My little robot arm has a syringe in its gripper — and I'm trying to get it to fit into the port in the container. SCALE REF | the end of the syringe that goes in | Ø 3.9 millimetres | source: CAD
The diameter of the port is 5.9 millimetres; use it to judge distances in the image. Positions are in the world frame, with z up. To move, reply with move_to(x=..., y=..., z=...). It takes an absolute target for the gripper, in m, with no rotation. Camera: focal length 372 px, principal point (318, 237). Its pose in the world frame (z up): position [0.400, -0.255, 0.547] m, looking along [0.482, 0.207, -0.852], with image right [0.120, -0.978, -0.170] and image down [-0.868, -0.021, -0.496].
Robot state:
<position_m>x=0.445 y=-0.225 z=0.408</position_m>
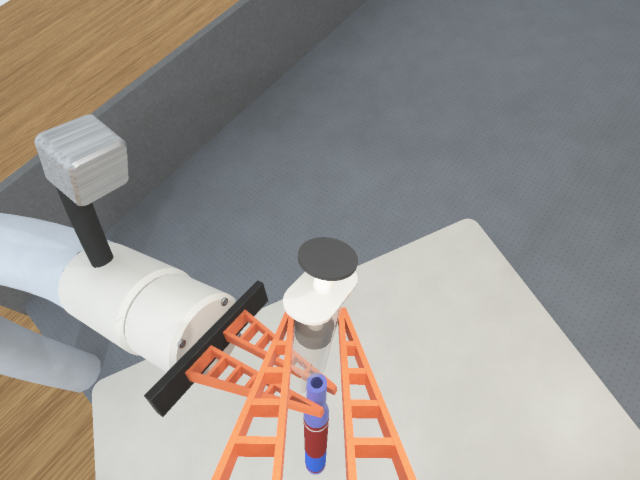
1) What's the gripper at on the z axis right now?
0.408 m

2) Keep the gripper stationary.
move_to(x=0.445, y=-0.225, z=0.408)
